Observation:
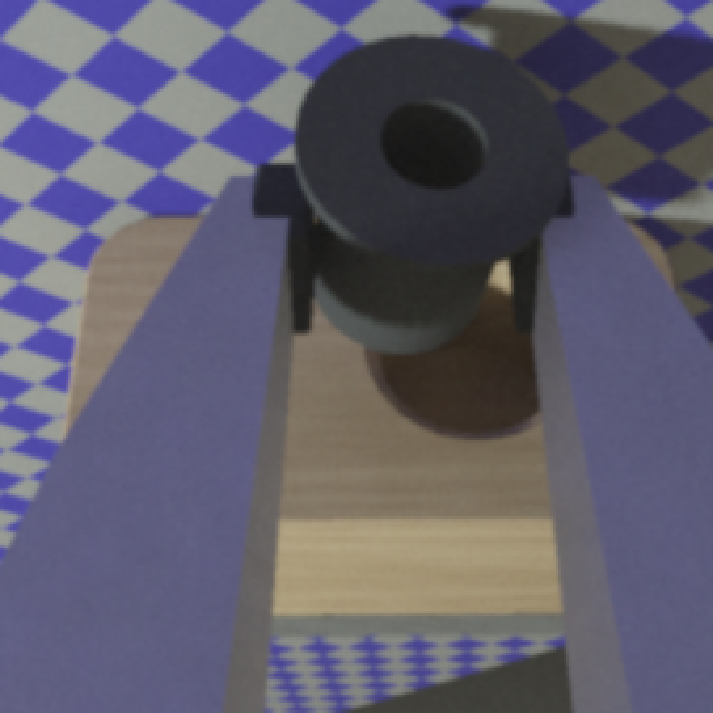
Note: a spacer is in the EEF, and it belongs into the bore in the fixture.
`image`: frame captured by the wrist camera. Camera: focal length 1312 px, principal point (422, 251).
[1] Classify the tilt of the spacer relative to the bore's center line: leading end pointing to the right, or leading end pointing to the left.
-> Left
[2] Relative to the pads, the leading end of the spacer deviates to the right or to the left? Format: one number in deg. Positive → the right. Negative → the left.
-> -7.8
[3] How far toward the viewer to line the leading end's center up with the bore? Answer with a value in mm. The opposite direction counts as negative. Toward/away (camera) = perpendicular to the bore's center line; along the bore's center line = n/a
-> 0.6
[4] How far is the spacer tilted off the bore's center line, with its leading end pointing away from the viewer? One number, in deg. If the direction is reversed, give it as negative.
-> 2.1
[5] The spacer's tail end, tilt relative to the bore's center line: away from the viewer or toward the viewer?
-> Toward
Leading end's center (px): (397, 274)
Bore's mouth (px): (474, 339)
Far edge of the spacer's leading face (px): (402, 201)
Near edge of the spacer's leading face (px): (390, 353)
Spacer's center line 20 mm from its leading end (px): (419, 195)
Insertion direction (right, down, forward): [-0.02, 0.54, 0.84]
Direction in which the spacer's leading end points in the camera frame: [-0.15, 0.50, 0.85]
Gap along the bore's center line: 15.5 mm
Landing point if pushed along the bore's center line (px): (396, 331)
